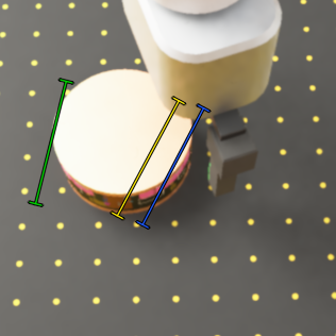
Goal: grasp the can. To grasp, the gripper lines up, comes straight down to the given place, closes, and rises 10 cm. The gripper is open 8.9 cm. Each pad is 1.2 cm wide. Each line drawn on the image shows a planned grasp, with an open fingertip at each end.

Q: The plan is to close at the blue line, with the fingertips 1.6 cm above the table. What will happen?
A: It slips out as the fingers close.
